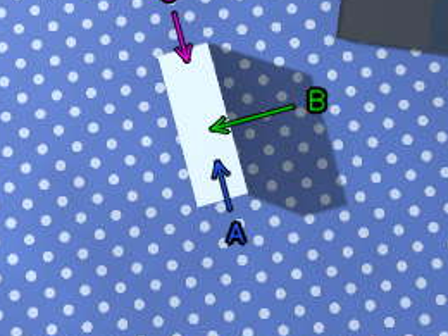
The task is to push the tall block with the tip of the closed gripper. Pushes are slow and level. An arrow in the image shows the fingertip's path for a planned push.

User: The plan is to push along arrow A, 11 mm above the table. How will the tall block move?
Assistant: It slides along with almost no turn.

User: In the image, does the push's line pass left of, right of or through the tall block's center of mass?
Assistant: Through it

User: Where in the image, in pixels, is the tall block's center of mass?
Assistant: [202, 115]

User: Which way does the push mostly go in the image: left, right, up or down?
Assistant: up

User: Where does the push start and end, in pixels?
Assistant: From [230, 209] to [217, 162]
